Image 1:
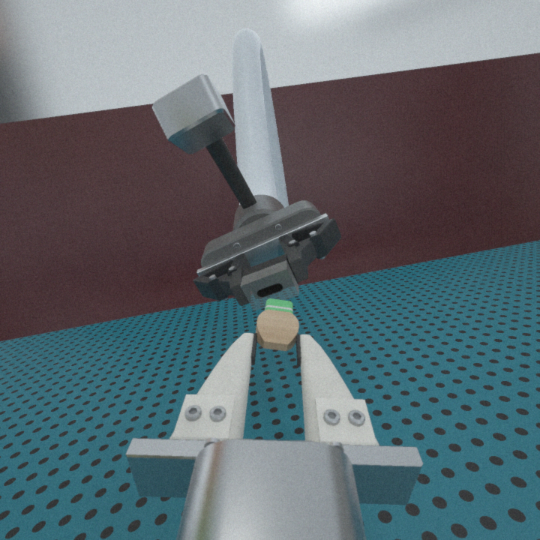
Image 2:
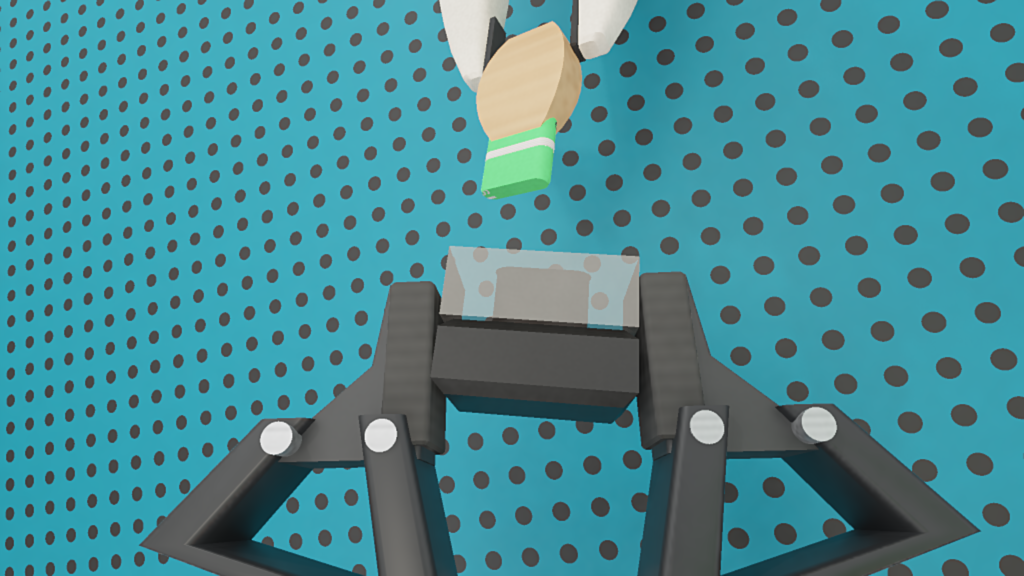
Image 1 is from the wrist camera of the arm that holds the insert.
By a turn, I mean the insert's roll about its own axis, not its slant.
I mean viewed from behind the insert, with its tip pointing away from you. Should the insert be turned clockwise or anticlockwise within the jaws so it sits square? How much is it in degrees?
anticlockwise, 6 degrees
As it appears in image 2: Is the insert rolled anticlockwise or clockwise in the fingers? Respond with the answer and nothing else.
anticlockwise
